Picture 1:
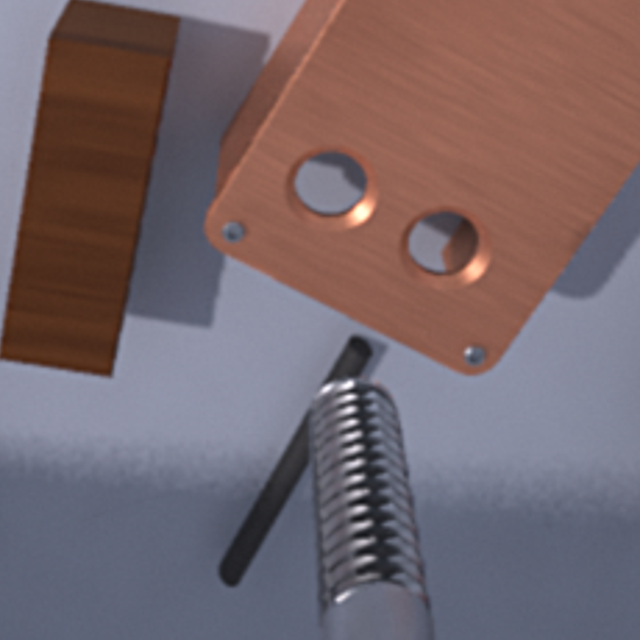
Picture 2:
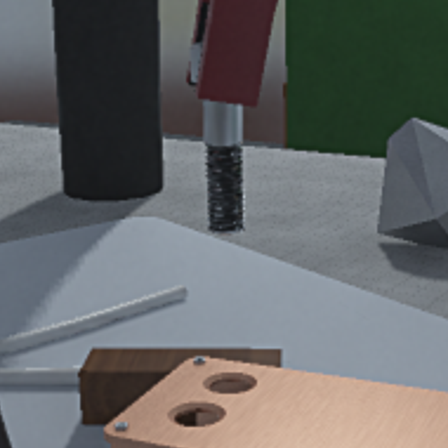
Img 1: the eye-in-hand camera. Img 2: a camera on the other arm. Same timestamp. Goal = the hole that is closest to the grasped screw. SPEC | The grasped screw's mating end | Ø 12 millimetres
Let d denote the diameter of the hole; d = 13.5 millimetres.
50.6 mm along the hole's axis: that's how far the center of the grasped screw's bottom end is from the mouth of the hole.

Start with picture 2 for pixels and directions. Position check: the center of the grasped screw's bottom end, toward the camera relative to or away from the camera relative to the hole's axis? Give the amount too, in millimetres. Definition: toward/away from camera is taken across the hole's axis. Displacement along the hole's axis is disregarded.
away, 0.4 mm
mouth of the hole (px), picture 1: (331, 188)
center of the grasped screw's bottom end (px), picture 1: (353, 412)
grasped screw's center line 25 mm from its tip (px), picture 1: (374, 608)
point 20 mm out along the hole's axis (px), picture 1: (339, 260)
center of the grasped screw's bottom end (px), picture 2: (226, 229)
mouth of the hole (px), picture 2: (230, 382)
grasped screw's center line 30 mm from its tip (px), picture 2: (223, 132)
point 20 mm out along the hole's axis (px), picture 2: (228, 323)
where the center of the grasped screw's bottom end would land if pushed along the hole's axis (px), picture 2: (230, 382)
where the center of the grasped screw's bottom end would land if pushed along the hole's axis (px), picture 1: (329, 187)
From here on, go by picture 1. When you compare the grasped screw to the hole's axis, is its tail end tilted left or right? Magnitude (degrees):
right, 0.2°
